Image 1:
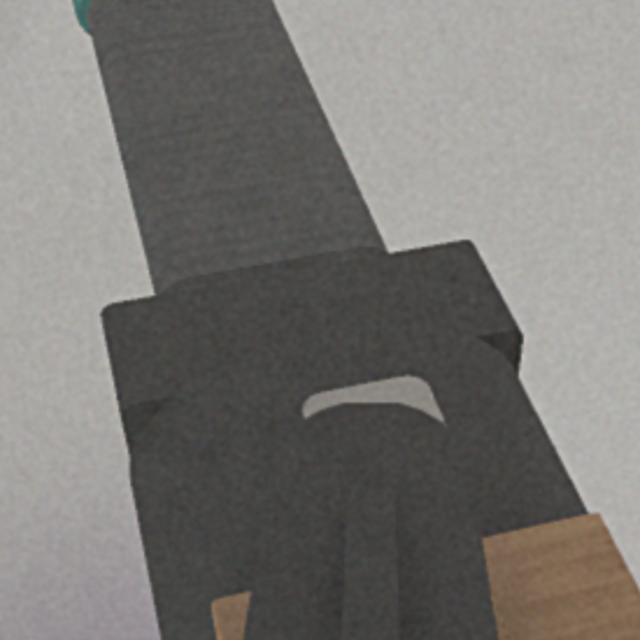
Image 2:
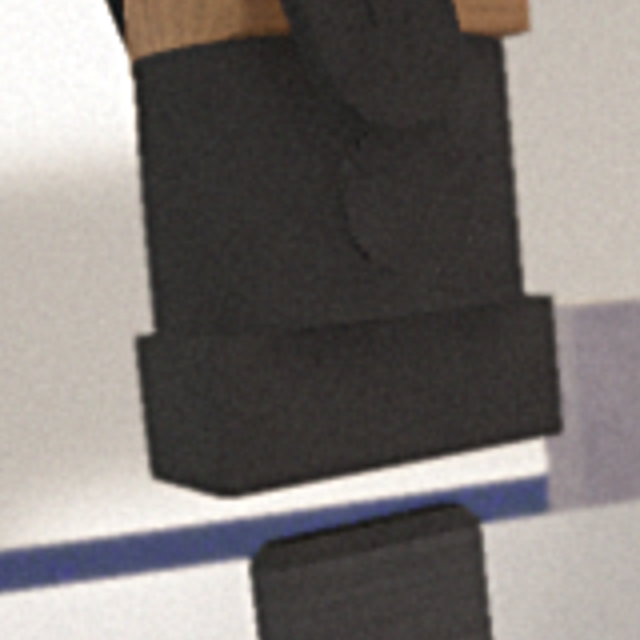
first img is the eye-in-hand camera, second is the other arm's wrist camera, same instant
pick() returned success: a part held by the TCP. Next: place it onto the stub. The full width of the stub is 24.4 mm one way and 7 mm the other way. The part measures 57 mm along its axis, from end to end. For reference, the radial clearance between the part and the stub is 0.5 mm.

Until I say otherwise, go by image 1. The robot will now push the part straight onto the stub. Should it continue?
Yes. It's lined up and straight, so slide it straight on.
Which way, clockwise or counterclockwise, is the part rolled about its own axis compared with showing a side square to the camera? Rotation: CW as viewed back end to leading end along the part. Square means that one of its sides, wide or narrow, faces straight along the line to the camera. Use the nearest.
clockwise
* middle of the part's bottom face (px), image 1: (296, 340)
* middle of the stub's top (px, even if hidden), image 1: (282, 299)
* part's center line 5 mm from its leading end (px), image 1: (308, 375)
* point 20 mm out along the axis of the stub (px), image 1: (332, 442)
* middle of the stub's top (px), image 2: (366, 522)
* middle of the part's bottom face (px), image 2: (359, 456)
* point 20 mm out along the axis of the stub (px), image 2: (344, 307)
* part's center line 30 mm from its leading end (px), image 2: (328, 129)
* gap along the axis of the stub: 6.2 mm
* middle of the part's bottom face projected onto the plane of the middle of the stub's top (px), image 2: (366, 522)
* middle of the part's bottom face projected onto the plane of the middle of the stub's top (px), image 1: (282, 299)
